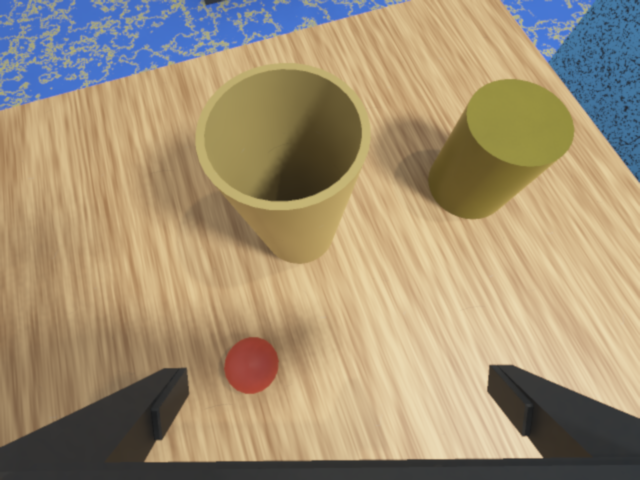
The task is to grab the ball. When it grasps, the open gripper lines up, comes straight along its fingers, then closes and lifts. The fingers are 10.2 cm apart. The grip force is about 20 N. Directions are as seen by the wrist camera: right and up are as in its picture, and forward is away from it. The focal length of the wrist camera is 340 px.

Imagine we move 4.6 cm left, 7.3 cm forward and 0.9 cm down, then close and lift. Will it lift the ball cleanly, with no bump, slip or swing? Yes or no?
No
